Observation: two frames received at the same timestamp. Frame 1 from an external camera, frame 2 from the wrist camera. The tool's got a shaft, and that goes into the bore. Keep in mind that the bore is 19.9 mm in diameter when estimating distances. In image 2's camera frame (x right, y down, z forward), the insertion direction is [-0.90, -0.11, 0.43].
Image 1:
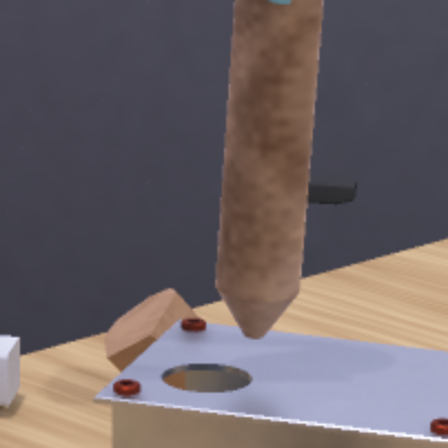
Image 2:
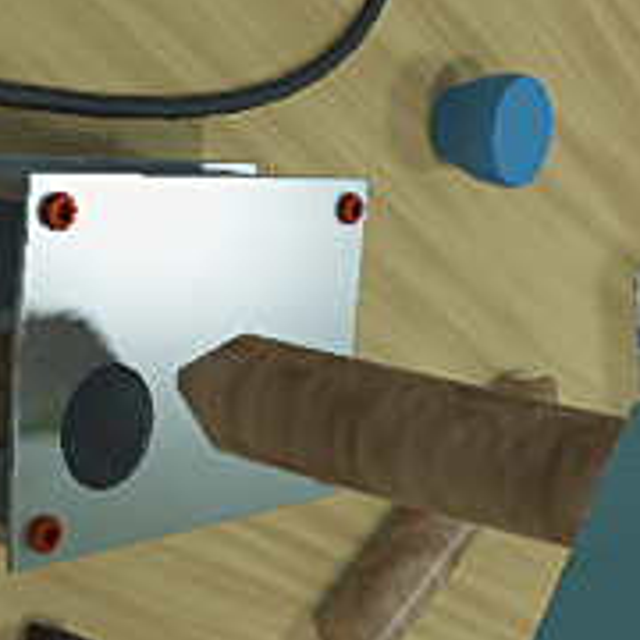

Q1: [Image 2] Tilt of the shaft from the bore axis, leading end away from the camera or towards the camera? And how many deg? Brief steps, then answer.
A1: Leading end at (184, 378)
50 mm back along its center line: (462, 451)
If it were straight, that would be at (454, 447)
The difference has a component of 9.7 px away from the camera
At about 3.91 px/mm, that's 9.7 / 3.91 = 2.5 mm
Its tail end leans asin(2.5 / 50) = 3° that way, so its leading end points towards the camera
=> Towards, 3°
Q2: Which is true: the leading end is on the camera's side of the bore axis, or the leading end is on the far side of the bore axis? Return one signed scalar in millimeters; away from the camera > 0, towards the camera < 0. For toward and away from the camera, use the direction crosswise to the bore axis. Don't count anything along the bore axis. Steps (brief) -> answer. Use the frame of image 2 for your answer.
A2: Image 2: leading end at (184, 378), bore at (108, 427)
Image 1: leading end at (254, 335), bore at (206, 377)
Let g be the gap along the axis, d the offset away from image 2's camera, and s the offset downward in image 2
s ≈ -10.4 mm
In image 2 it looks 9.1 mm out along the axis: 0.71 g + 0.7 d + 0.02 s = 9.1
In image 1 it looks 9.5 mm out along the axis: 0.95 g - 0.18 d - 0.27 s = 9.5
Solving: g = 8.0 mm, d = 5.2 mm
=> +5.2
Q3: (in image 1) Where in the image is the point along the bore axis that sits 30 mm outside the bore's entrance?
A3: (210, 244)
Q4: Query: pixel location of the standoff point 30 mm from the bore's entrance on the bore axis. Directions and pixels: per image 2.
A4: (253, 471)
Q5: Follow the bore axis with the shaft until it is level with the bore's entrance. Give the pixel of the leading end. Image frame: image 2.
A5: (147, 368)
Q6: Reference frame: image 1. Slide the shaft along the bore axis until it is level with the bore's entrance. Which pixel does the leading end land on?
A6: (252, 370)
